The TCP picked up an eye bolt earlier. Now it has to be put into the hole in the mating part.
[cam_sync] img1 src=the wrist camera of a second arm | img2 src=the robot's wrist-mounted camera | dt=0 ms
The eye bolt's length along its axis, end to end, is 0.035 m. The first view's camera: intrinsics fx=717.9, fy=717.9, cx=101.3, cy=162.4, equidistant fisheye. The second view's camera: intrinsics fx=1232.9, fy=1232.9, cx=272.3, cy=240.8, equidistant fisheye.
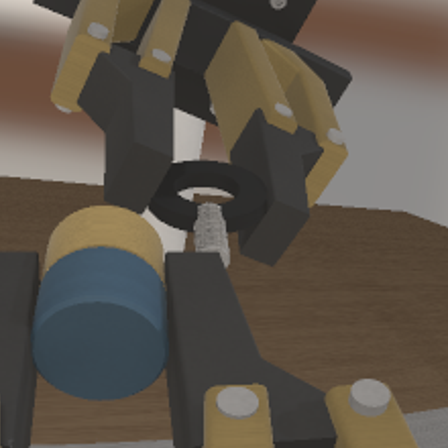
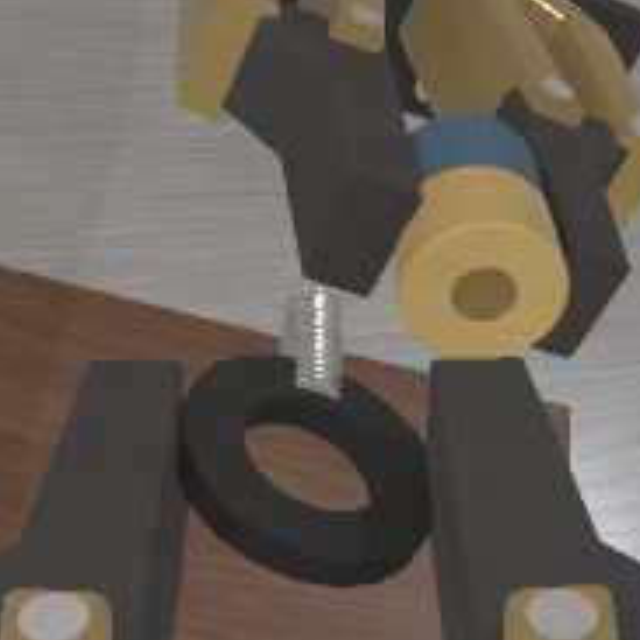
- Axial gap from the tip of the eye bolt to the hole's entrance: 5.6 mm
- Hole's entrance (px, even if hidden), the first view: (105, 255)
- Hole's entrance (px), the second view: (484, 296)
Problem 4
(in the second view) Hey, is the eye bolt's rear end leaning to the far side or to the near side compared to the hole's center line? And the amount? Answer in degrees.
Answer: Near side, 2°
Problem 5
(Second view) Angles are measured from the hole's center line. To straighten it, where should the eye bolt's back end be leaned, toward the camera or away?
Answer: It should be leaned away from the camera.
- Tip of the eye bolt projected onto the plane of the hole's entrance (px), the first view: (216, 279)
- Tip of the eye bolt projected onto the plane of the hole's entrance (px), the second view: (311, 275)
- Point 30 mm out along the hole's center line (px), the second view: (524, 503)
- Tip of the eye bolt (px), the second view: (312, 308)
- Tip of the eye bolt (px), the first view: (213, 260)
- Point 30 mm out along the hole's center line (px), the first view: (111, 171)
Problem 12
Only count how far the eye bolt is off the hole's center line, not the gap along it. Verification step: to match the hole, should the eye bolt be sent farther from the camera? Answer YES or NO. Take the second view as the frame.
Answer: YES
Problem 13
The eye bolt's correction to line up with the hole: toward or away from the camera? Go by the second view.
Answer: Away
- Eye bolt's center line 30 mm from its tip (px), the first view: (204, 178)
